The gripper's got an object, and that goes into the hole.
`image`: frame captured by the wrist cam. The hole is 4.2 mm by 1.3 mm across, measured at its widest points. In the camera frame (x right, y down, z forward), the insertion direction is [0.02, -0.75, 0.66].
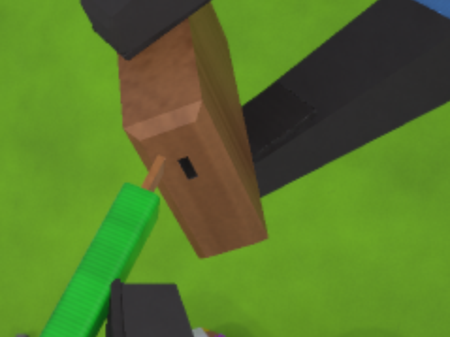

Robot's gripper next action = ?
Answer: Tilt the object's tail end 29° right and 7° towards the camera, pivoting on its tip. Twist it 27° counterclockwise, as seen from its tail end. Move the object 3.4 mm right and 5.4 mm away from the camera. Then push it straight in.
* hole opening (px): (187, 168)
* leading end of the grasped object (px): (161, 164)
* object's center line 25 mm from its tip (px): (75, 322)
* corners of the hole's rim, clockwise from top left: (178, 160), (187, 156), (197, 176), (188, 179)
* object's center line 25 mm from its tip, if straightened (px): (179, 320)
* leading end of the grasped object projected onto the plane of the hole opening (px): (158, 143)
